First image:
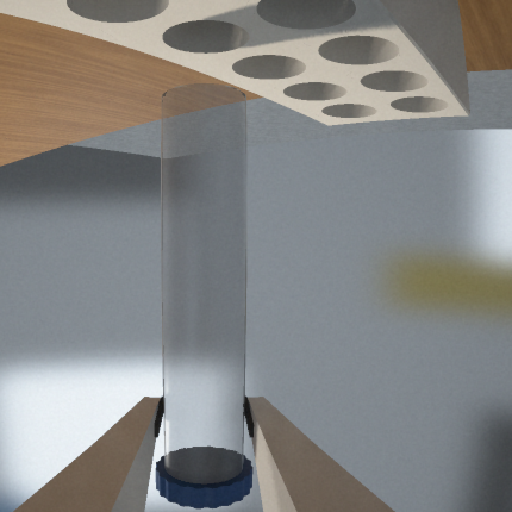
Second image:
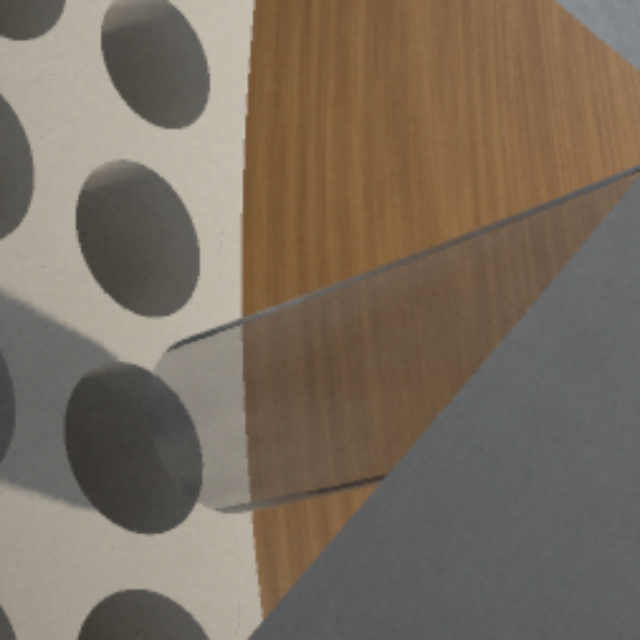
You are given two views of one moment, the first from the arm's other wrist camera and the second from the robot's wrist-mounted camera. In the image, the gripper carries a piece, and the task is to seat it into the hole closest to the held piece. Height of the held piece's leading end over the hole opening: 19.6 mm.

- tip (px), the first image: (204, 94)
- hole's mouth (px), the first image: (205, 38)
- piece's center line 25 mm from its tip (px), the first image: (204, 170)
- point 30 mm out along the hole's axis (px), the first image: (205, 124)
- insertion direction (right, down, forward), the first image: [0.00, -0.99, -0.16]
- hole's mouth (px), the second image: (136, 447)
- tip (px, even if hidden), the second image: (215, 425)
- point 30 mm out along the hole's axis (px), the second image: (251, 416)
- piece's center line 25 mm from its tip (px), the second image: (326, 394)
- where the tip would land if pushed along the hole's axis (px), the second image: (143, 444)
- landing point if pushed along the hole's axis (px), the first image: (204, 39)

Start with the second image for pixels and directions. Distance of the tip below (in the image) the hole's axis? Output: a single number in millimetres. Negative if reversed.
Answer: -0.2

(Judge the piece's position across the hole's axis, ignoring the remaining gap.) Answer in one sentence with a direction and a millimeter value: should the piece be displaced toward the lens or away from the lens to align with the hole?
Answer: It should be displaced 1.6 mm toward the lens.

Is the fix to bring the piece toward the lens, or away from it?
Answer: Toward the lens, 1.6 mm.
